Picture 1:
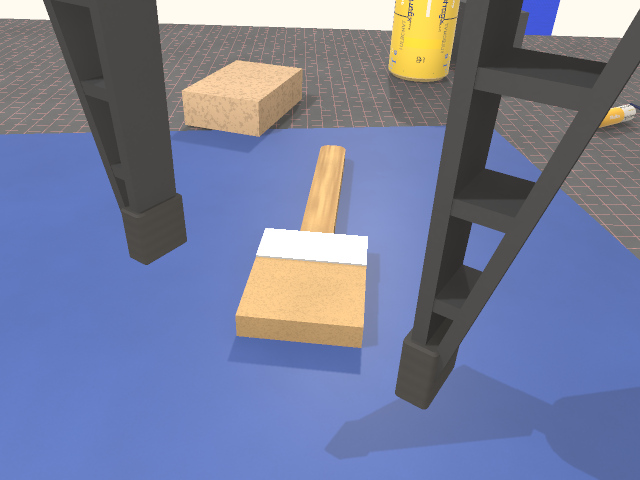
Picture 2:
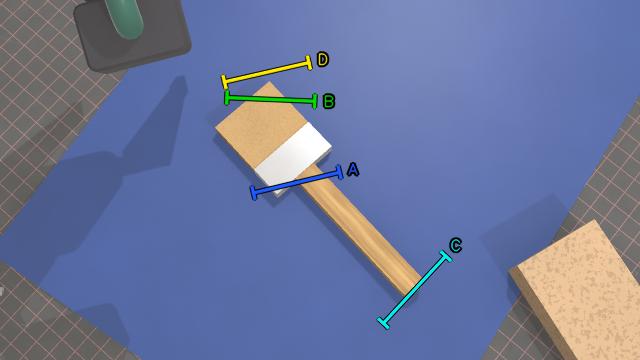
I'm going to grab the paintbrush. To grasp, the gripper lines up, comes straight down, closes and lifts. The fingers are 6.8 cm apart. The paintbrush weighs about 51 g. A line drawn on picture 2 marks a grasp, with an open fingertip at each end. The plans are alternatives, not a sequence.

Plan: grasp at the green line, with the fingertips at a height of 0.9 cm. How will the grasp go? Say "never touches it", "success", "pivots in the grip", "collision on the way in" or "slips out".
slips out

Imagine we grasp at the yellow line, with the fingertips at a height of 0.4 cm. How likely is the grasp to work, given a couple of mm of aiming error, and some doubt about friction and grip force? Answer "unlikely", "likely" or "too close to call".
unlikely
